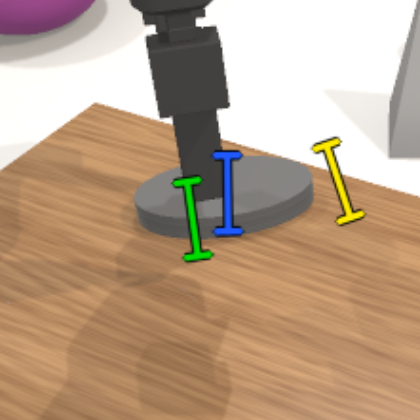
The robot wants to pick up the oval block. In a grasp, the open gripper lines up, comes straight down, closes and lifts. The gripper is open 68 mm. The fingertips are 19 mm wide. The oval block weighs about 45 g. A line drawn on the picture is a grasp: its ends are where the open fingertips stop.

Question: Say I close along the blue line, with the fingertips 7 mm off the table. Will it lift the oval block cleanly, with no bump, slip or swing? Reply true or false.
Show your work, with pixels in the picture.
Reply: Open fingertips: [227, 155] and [228, 231]
Way in: clear.
The fingers overlap it by 7 mm from their tips.
Width at the pads: 52 mm
Once gripped, the pads press on it head-on.
Weight: about 45 g
Center of mass: [225, 196], 2 mm horizontally from the middle of where it's gripped
The pads can hold that.
Answer: true
